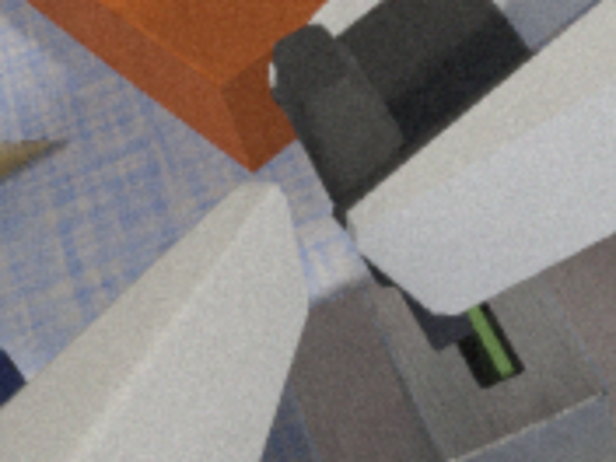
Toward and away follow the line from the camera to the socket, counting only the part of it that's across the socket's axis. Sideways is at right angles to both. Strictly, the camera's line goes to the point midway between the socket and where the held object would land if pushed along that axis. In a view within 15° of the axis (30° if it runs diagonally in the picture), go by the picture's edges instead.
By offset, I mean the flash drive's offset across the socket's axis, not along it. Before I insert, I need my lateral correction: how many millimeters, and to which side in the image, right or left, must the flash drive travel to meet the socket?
3.7 mm, right
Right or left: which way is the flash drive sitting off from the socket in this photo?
left
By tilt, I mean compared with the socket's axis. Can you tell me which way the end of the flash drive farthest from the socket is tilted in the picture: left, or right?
Left
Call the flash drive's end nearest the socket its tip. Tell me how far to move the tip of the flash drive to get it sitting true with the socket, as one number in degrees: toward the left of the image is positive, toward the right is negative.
7°
